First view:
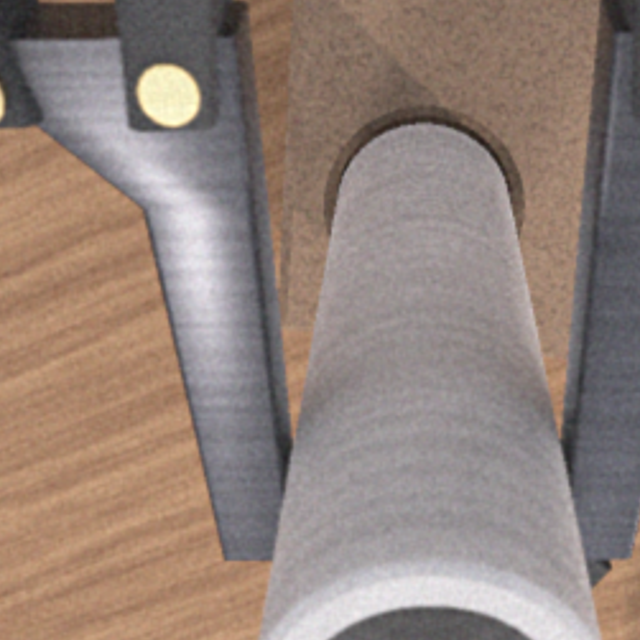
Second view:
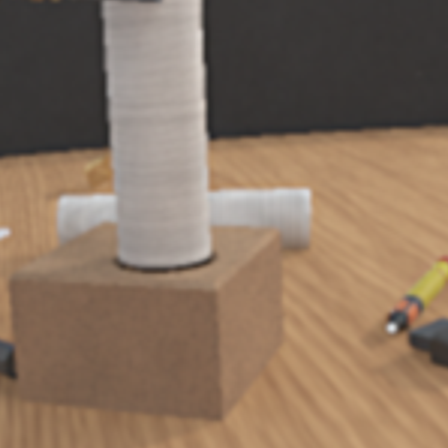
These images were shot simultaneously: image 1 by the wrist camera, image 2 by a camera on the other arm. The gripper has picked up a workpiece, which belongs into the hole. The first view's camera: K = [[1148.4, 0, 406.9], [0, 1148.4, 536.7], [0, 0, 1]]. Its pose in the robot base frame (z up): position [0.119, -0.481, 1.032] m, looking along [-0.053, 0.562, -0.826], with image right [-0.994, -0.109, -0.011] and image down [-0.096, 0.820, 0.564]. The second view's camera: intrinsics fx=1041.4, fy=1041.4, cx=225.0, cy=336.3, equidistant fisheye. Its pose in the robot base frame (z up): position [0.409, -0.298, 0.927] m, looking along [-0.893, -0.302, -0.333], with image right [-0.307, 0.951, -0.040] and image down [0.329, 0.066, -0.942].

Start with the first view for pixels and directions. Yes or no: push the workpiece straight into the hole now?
Yes. It's lined up and straight, so slide it straight in.
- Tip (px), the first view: (423, 212)
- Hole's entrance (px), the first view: (424, 210)
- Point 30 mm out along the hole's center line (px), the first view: (424, 277)
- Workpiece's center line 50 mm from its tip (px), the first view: (424, 338)
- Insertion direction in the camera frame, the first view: [0.01, -0.56, 0.83]
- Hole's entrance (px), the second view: (165, 258)
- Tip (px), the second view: (164, 254)
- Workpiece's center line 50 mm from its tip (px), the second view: (156, 97)
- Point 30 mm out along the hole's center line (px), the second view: (160, 165)
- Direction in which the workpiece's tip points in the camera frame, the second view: [0.04, 0.94, 0.33]
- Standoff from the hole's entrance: 1.4 mm
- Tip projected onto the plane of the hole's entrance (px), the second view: (165, 258)
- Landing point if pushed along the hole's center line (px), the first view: (423, 210)
